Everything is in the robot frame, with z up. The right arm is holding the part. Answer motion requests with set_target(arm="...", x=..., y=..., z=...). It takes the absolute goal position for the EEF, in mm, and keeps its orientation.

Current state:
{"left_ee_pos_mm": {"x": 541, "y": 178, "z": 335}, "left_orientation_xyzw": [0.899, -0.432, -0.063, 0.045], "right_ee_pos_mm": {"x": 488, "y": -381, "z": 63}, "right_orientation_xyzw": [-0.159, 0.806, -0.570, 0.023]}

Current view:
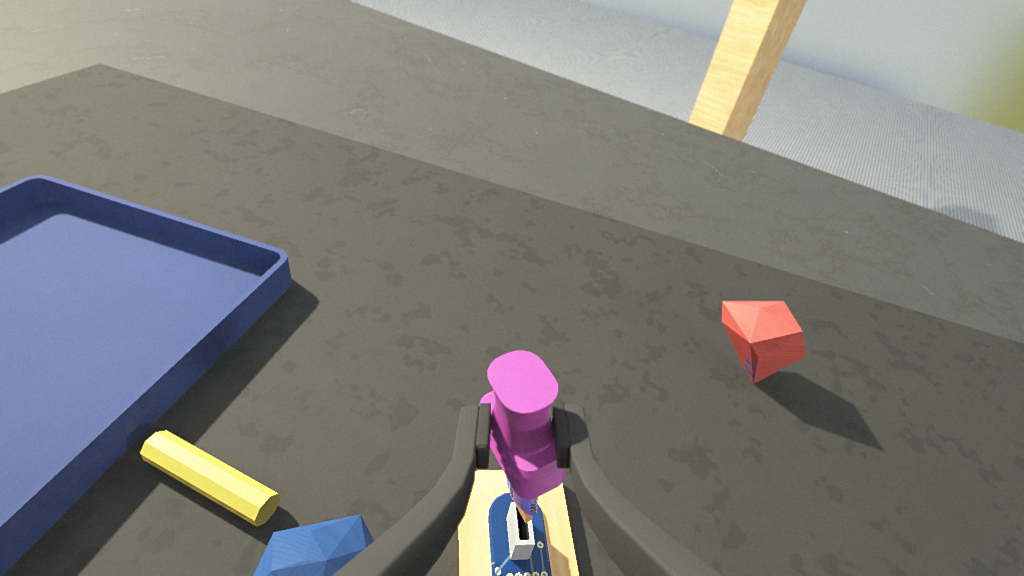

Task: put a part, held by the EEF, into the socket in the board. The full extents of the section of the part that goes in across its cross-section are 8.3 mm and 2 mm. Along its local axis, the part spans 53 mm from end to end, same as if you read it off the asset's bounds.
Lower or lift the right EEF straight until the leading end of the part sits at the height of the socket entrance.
set_target(arm="right", x=488, y=-381, z=56)
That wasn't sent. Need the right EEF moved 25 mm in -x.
set_target(arm="right", x=463, y=-381, z=63)
